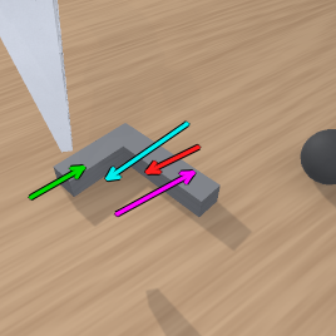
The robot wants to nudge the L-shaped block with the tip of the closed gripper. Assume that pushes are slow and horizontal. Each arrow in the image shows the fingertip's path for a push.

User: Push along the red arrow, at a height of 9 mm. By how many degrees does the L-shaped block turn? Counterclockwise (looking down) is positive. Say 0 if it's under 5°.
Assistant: -19
